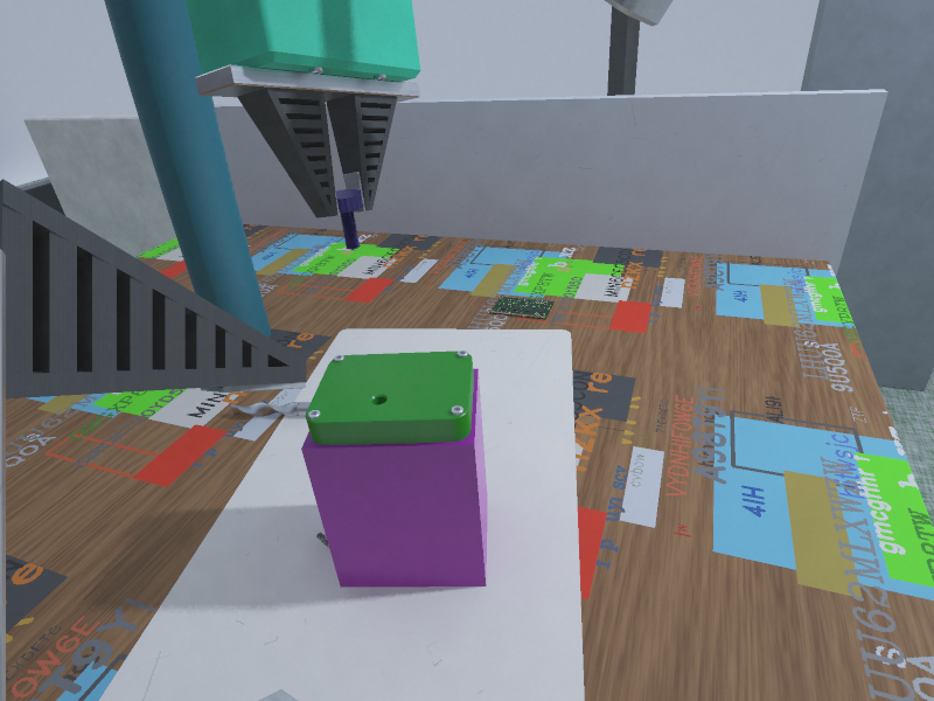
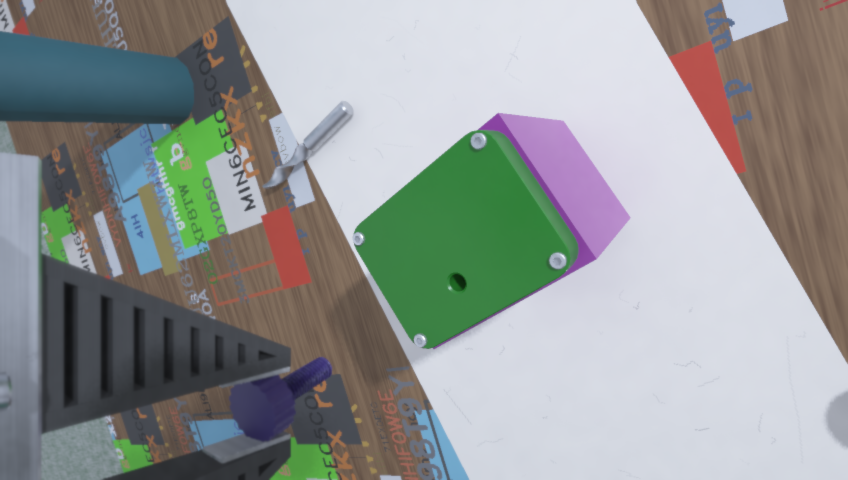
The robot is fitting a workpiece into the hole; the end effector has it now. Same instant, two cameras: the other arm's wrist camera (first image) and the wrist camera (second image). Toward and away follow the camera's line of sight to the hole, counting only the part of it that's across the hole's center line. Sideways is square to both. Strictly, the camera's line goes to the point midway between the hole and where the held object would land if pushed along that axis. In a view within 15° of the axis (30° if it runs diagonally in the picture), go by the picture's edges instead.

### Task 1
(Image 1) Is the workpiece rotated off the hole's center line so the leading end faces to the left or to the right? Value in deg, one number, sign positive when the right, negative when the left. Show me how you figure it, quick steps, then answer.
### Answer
Leading end at (353, 247)
20 mm back along its center line: (344, 201)
If it were straight, that would be at (344, 201)
The difference has a component of 0.0 px to the right
At about 2.44 px/mm, that's 0.0 / 2.44 = 0.0 mm
Its rear end leans asin(0.0 / 20) = 0° that way
Answer: 0
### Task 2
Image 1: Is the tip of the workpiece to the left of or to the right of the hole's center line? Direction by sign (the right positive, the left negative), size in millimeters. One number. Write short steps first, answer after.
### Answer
Leading end at (353, 247), hole at (378, 399)
Gap along the axis ≈ 81.9 mm
Pushed straight in, it lands at (380, 400)
Its miss has a component of 1.7 px to the right
Scale that way ≈ 1.99 px/mm
Offset = 1.7 / 1.99 = 0.9 mm
Answer: 0.9
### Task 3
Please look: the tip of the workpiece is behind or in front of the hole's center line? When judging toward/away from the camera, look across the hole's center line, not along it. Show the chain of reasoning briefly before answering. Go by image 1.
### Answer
Image 1: leading end at (353, 247), hole at (378, 399)
Image 2: leading end at (323, 367), hole at (456, 283)
Let g be the gap along the axis, d the offset away from image 1's camera, and s the offset to the right in image 1
s ≈ 0.8 mm
In image 1 it looks 66.8 mm out along the axis: 0.82 g + 0.57 d = 66.8
In image 2 it looks 0.7 mm across the axis (down is positive): -0.96 d - 0.29 s = 0.7
Solving: g = 82.1 mm, d = -1.0 mm
Answer: In front
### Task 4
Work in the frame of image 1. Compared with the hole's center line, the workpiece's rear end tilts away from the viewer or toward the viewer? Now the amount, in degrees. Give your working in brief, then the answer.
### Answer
If it were straight, the workpiece would be seen about 70° from end-on
It's seen about 70° from end-on
Its rear end leans 70 - 70 = 0°
Answer: 0°
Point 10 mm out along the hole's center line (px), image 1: (375, 383)
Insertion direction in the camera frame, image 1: [0.07, 0.85, 0.51]
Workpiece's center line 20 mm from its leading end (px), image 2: (263, 404)
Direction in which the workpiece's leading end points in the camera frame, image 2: [0.49, -0.18, 0.85]
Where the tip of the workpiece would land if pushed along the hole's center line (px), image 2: (459, 283)
